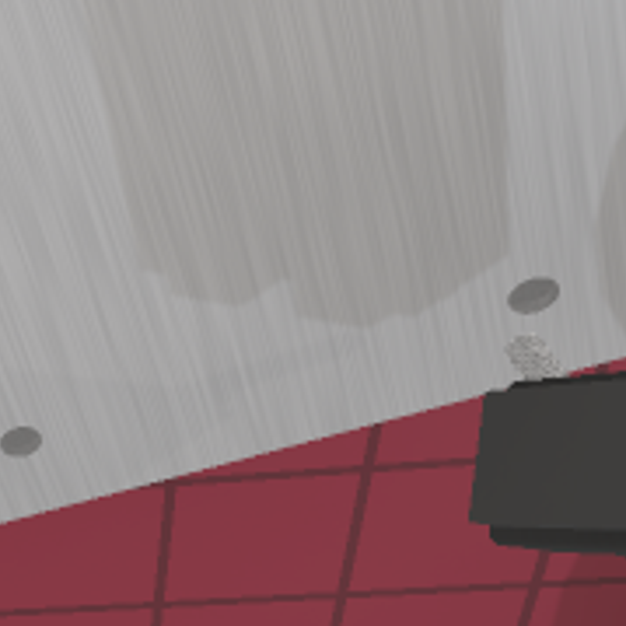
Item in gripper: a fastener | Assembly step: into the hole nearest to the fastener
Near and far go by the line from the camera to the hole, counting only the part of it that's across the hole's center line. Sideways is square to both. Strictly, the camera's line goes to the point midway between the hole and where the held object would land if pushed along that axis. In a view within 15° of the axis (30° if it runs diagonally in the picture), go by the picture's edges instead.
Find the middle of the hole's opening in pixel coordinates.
[533, 295]
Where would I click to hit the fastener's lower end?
[523, 345]
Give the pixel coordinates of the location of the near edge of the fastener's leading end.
[516, 335]
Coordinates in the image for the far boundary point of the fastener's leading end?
[529, 355]
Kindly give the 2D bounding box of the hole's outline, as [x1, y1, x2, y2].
[507, 277, 560, 314]
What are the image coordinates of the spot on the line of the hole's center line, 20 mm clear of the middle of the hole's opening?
[615, 428]
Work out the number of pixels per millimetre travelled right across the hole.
12.6
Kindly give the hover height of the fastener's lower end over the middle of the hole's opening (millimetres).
7.8 mm
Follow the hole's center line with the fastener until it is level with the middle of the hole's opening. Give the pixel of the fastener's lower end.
[494, 297]
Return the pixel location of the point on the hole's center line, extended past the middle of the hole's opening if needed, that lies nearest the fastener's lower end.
[563, 344]
